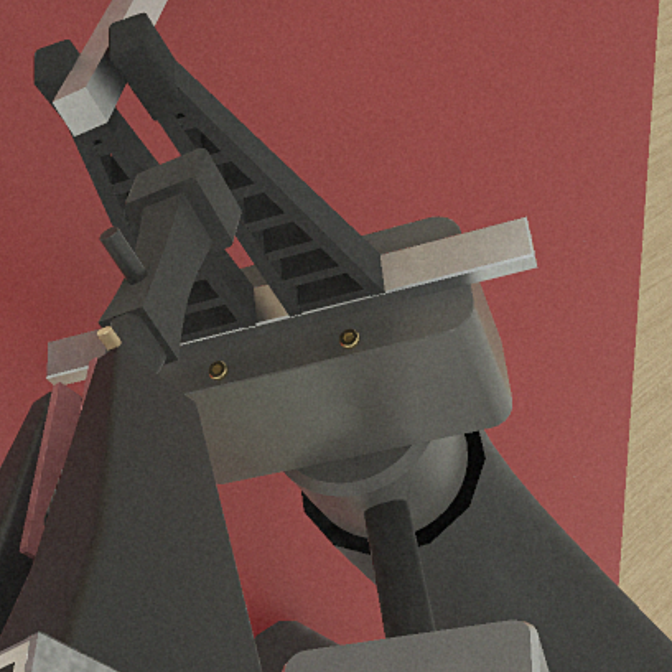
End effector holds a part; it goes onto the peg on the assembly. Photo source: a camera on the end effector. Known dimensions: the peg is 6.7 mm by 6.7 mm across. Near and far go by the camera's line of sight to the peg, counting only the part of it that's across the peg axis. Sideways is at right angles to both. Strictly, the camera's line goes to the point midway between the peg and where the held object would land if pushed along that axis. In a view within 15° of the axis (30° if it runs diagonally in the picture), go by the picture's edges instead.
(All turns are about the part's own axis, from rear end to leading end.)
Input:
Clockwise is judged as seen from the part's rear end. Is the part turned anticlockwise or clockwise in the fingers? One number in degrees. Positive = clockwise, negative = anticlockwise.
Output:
14

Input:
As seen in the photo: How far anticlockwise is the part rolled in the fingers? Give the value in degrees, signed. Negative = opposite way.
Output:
-14

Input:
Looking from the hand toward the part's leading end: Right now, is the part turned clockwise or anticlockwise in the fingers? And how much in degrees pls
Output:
Clockwise, 14°

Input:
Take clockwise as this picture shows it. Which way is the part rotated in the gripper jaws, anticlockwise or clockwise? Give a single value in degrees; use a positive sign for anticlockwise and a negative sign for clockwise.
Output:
-14
